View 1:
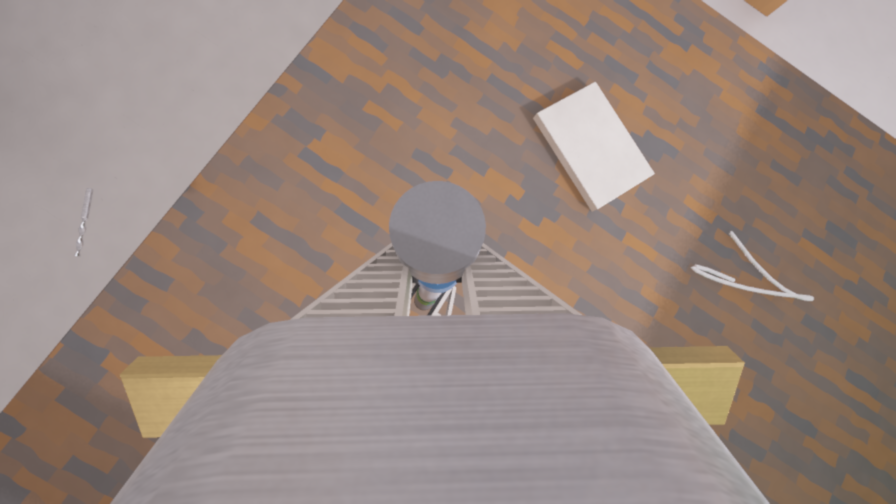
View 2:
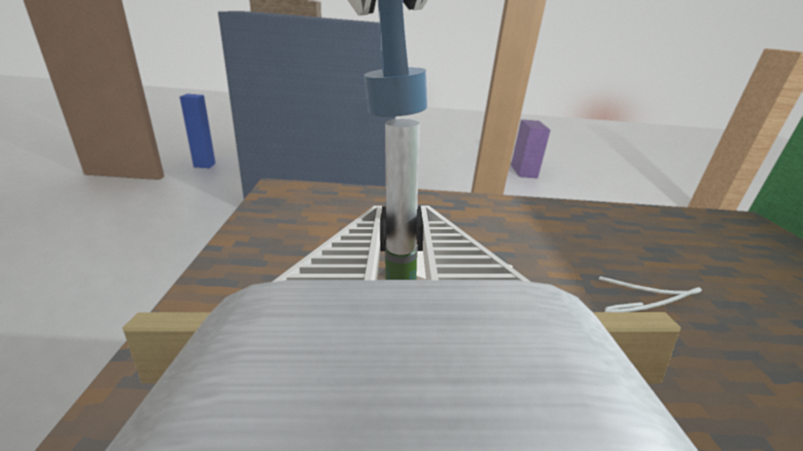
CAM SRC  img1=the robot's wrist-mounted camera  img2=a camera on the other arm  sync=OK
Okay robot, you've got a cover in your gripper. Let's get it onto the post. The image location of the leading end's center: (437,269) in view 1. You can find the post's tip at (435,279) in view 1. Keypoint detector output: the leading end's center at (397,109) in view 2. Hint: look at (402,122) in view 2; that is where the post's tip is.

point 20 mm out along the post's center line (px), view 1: (439,272)
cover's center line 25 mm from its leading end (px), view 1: (437,257)
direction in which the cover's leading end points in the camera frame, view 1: [-0.02, 0.22, 0.97]
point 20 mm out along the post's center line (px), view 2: (402,54)
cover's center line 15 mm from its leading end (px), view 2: (394,59)
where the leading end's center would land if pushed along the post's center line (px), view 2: (397,120)
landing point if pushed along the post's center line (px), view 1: (436,271)

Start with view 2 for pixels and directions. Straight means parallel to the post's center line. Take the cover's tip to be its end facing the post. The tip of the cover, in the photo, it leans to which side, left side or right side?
right

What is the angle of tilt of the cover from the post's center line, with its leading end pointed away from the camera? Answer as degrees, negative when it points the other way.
1

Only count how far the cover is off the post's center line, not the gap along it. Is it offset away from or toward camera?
Away

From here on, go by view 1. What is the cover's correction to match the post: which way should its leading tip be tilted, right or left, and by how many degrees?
Left, 5 degrees

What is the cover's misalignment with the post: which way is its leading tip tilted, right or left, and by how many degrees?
Right, 5 degrees
